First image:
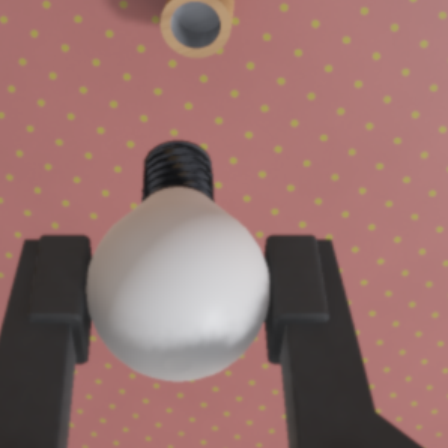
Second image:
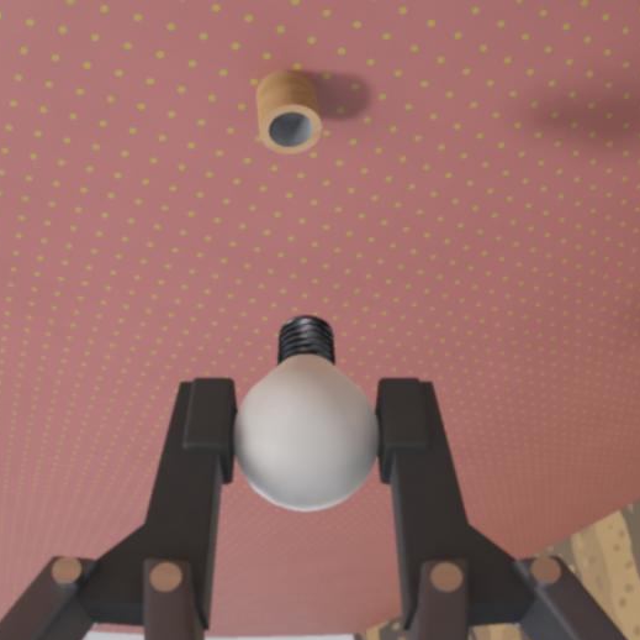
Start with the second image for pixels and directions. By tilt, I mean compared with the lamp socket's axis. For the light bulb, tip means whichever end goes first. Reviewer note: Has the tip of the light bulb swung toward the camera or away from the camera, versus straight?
The tip has swung 12° away from the camera.

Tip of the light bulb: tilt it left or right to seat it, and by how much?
Left by 5°

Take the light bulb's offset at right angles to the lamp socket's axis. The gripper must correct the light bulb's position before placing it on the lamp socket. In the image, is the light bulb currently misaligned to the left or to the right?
To the left

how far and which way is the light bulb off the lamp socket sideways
2.9 mm left
